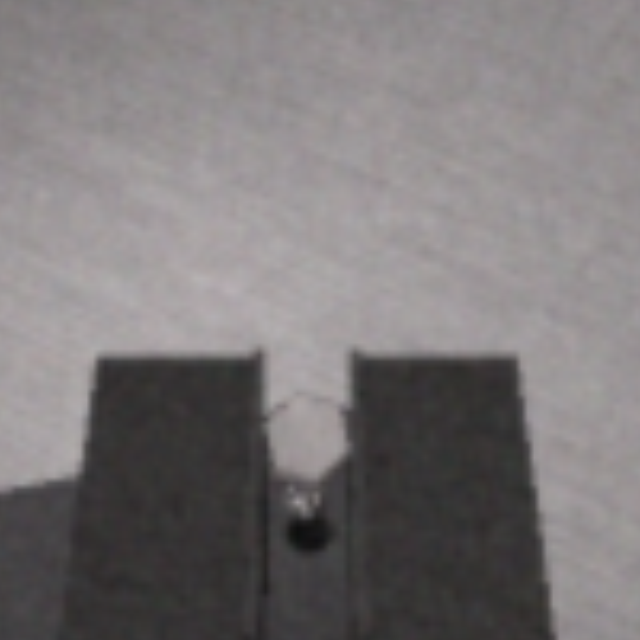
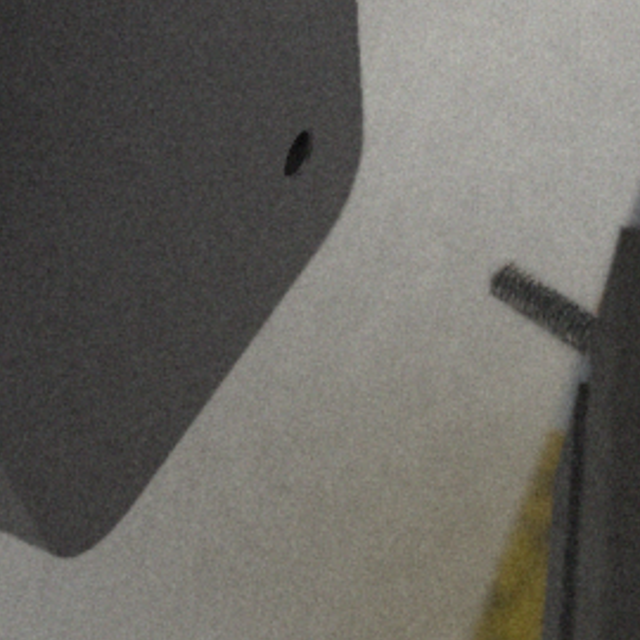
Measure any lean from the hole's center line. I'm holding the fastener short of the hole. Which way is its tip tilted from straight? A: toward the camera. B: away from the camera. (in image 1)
B
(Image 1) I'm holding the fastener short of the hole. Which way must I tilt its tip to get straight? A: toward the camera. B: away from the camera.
A
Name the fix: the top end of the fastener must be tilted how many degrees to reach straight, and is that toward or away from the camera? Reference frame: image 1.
13 degrees away from the camera
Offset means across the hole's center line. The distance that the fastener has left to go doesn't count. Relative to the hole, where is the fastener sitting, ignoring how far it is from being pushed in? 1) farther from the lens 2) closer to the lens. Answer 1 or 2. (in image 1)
2
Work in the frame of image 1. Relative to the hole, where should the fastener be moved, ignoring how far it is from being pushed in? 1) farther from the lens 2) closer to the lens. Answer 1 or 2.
1
